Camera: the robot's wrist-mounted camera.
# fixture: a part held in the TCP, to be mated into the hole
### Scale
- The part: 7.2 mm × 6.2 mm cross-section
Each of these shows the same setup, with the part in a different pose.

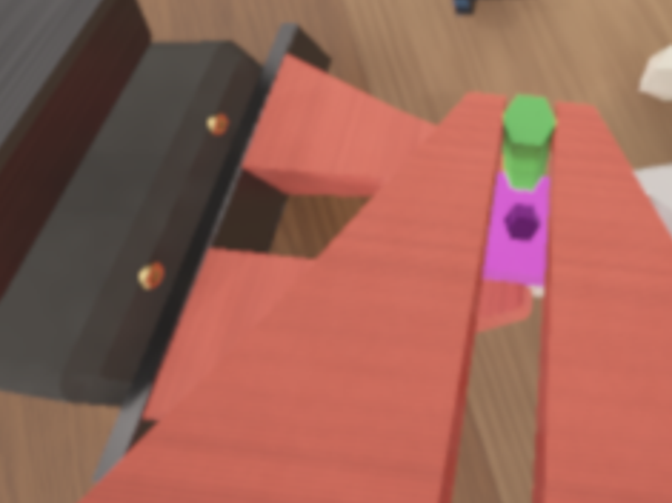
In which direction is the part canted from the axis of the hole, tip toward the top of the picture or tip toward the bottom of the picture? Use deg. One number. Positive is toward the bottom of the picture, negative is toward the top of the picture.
-6
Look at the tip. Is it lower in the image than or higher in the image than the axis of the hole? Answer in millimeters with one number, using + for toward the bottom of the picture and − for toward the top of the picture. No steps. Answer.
-1.3
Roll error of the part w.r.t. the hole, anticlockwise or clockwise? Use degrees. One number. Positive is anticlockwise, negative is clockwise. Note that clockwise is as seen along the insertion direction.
1
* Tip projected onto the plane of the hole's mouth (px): (528, 215)

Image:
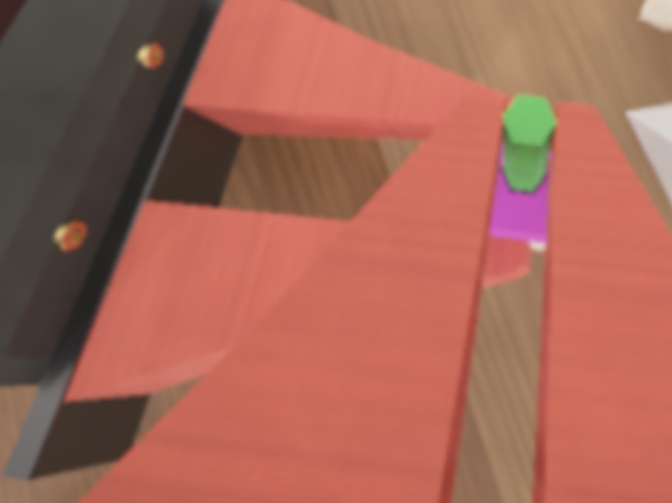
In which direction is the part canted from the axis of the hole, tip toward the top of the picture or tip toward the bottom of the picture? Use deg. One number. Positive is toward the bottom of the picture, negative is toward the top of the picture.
0
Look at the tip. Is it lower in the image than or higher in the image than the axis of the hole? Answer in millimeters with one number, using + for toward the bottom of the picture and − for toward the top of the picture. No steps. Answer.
0.0
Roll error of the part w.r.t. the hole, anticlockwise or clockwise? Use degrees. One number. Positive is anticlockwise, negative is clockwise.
0
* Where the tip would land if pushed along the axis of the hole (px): (524, 171)

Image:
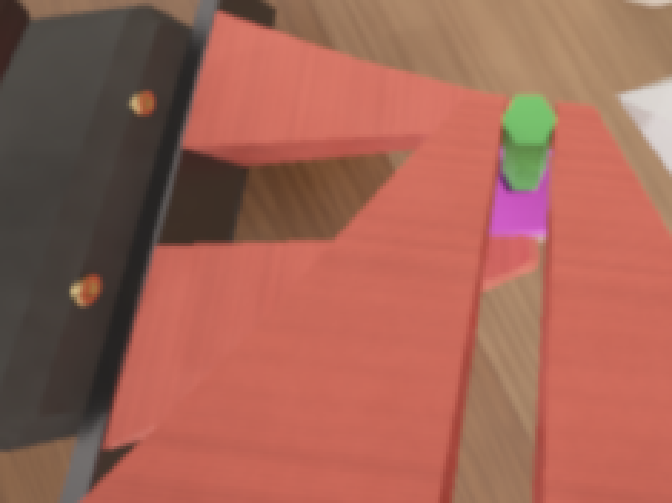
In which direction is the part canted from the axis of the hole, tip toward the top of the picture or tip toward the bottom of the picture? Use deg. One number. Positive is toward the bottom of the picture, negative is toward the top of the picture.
2
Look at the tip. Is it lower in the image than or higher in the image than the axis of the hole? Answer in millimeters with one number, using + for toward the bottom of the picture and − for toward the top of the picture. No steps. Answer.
0.6
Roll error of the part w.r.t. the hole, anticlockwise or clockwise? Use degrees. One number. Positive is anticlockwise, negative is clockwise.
1
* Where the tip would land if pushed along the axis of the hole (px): (524, 173)
